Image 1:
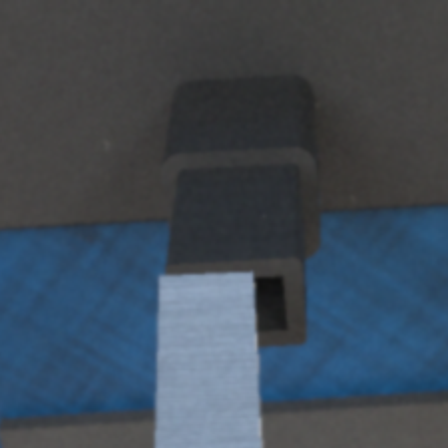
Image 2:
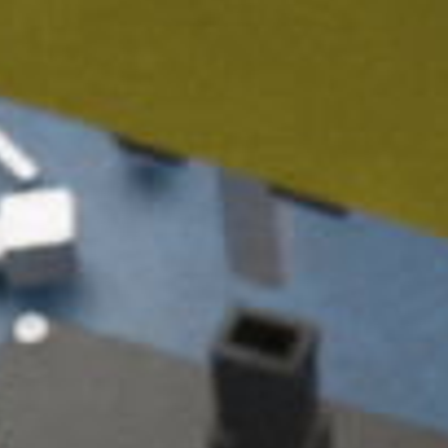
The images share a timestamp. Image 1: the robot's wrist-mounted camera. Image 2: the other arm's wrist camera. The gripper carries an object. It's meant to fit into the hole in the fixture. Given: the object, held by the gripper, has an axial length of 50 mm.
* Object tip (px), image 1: (208, 294)
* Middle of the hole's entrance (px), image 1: (237, 306)
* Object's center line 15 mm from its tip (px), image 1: (209, 394)
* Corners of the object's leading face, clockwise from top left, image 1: (159, 274), (252, 270), (255, 314), (165, 318)
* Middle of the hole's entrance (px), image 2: (263, 336)
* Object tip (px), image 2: (263, 271)
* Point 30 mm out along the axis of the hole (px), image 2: (254, 204)
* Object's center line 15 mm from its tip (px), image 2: (257, 216)
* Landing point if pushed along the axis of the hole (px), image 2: (265, 304)
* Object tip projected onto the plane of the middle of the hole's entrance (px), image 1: (211, 255)
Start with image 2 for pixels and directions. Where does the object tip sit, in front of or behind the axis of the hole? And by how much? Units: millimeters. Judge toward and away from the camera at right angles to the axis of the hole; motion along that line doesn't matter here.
Behind, 6.6 mm
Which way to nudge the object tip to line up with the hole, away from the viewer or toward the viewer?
Toward
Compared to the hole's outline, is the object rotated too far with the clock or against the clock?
with
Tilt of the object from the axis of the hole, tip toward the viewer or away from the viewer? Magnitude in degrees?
Away, 8°
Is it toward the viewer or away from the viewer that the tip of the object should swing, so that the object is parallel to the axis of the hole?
Toward
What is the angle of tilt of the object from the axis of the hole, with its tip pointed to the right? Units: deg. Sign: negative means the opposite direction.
+1
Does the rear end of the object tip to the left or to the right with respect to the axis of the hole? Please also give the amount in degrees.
Left, 1°
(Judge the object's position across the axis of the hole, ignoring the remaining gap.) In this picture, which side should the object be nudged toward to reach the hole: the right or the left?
It should be nudged toward the left.
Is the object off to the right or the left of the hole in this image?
The right
